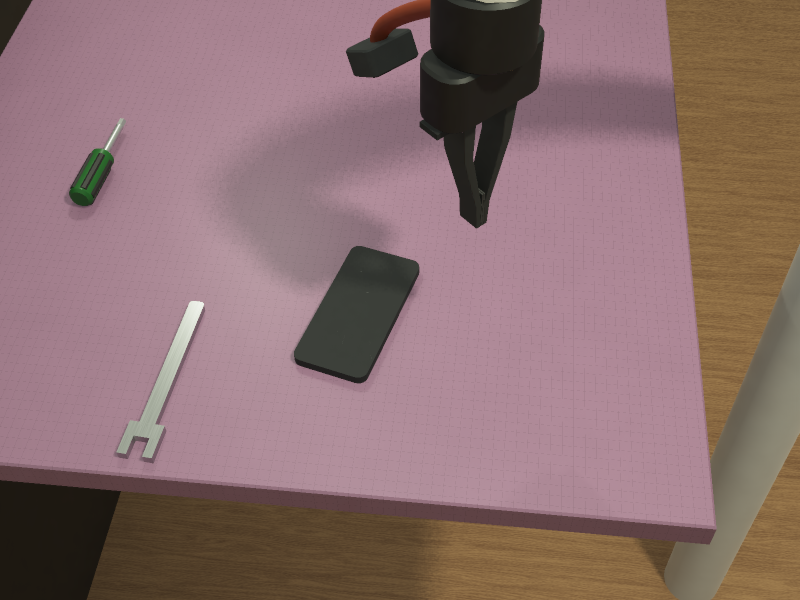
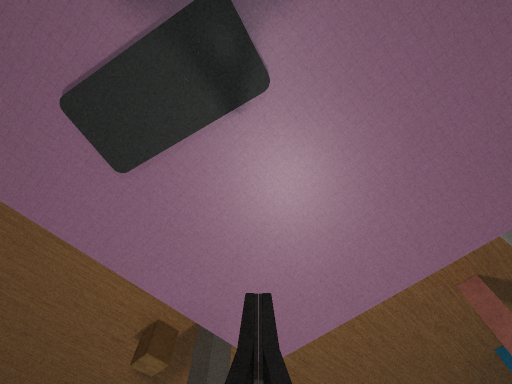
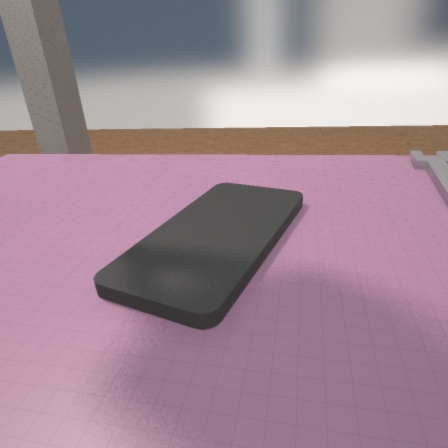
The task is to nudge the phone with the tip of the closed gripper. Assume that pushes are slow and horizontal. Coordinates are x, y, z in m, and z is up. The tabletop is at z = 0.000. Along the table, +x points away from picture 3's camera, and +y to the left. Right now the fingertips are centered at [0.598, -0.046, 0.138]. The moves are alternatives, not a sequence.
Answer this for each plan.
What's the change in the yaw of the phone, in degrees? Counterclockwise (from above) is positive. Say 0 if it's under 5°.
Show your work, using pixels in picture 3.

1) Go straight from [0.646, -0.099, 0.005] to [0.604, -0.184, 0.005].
Center of mass: [217, 234]
Path: [161, 195] to [275, 212]
Looking along the push, its line passes 0.041 m left of the center of mass.
Pushing on the left turns it clockwise.
Answer: -41

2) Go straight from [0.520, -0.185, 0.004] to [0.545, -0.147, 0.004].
Center of mass: [217, 234]
Path: [300, 287] to [219, 262]
Looking along the push, its line passes 0.026 m left of the center of mass.
Pushing on the left turns it clockwise.
Answer: -17

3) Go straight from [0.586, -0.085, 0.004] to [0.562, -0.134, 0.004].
Center of mass: [217, 234]
Path: [125, 232] to [199, 248]
Looking along the push, its line passes 0.019 m right of the center of mass.
Pushing on the right turns it counterclockwise.
Answer: 25

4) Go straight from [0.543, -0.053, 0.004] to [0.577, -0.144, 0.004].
Center of mass: [217, 234]
Path: [47, 272] to [217, 234]
The line of the push goes through the center of mass.
The fingertip meets that side 47° from head-on, so it slides along it, and the force ends up right of the center of mass.
That turns it counterclockwise.
Answer: 20

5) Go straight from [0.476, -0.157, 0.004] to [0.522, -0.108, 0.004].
Center of mass: [217, 234]
Path: [247, 363] to [139, 291]
Looking along the push, its line passes 0.066 m left of the center of mass.
Pushing on the left turns it clockwise.
Answer: -23

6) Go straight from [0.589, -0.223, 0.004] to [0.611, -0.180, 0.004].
Center of mass: [217, 234]
Path: [339, 219] to [268, 209]
Looking along the push, its line passes 0.045 m right of the center of mass.
Pushing on the right turns it counterclockwise.
Answer: 17

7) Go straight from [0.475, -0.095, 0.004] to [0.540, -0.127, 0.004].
Center of mass: [217, 234]
Path: [79, 371] to [182, 270]
Looking along the push, its line passes 0.001 m right of the center of mass.
That leaves almost no lever to turn it.
Answer: 0

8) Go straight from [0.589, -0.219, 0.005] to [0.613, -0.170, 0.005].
Center of mass: [217, 234]
Path: [333, 219] to [253, 207]
Looking along the push, its line passes 0.043 m right of the center of mass.
Pushing on the right turns it counterclockwise.
Answer: 23
